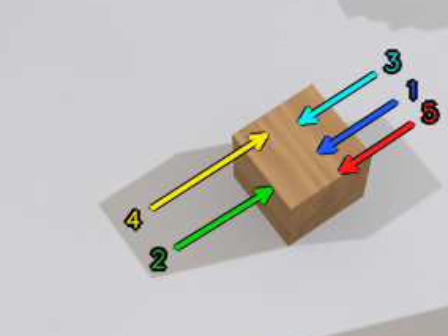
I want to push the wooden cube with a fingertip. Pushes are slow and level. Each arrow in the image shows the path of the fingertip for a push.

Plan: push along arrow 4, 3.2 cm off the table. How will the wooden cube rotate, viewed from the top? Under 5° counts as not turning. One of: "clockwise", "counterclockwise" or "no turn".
clockwise

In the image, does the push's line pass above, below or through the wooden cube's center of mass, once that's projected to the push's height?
Above it

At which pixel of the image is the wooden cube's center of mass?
(299, 166)

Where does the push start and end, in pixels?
From (152, 207) to (264, 135)
